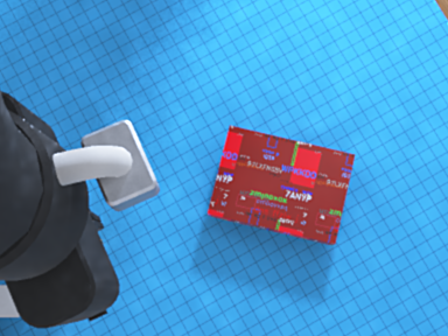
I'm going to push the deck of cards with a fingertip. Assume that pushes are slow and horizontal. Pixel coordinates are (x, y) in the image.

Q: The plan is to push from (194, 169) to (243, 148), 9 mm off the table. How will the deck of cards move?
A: It slides, and turns clockwise by about 25° (seen from above).
